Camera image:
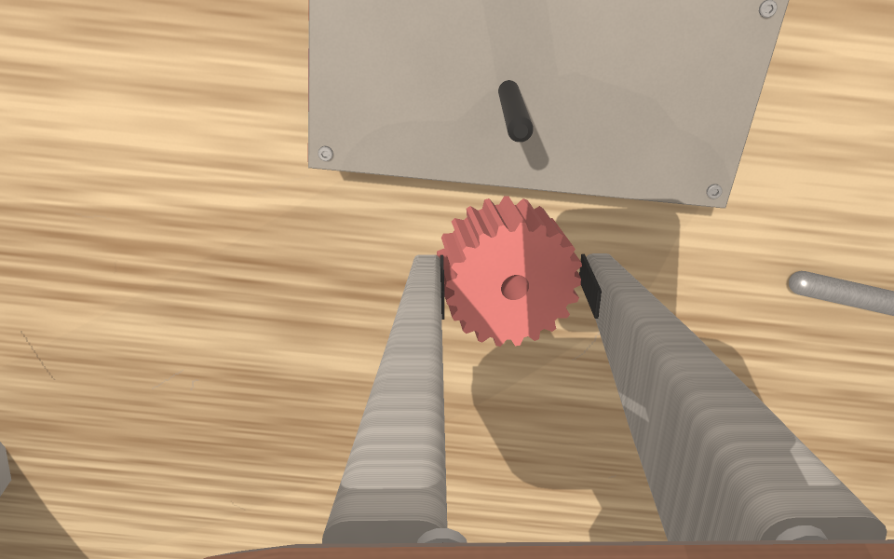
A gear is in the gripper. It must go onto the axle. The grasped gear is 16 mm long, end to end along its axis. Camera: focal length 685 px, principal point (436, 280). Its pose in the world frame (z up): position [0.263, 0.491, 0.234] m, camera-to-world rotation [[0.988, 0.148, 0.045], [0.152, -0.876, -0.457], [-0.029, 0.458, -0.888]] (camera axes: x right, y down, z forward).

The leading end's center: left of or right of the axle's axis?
Left
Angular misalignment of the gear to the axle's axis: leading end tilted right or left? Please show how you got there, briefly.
Leading end at (499, 256)
10 mm back along its center line: (509, 275)
If it were straight, that would be at (502, 275)
The difference has a component of 6.8 px right
At about 4.33 px/mm, that's 6.8 / 4.33 = 1.6 mm
Its rear end leans asin(1.6 / 10) = 9° that way, so its leading end points left
So: Left
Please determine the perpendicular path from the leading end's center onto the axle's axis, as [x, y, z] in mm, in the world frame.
[-0.5, 29.6, 0.0]
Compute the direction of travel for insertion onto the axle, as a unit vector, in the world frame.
[0.00, 0.00, -1.00]
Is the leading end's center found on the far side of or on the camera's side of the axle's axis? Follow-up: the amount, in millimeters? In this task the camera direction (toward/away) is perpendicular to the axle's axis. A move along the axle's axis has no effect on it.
27.8 mm to the far side
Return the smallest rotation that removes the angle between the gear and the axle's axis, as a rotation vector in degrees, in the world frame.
[1, -9, 0]
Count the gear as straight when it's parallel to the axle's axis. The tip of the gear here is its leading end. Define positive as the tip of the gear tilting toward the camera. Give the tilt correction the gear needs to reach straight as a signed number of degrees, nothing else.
-3
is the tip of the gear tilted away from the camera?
no
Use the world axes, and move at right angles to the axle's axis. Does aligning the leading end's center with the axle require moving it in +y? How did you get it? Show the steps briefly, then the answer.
Move right ≈ 10.4 mm, along [0.93, 0.37, 0.00]
Move away from the camera ≈ -27.8 mm, along [0.37, -0.93, 0.00]
y: 10.4 × 0.37 + -27.8 × -0.93 = 29.7 mm
So: Yes
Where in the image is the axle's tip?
(520, 131)
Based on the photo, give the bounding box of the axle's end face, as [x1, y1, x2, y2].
[513, 123, 528, 138]
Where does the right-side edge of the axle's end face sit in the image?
(528, 129)
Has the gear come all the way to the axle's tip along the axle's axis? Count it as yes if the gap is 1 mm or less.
No
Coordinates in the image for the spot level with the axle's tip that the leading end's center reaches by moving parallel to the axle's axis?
(498, 245)
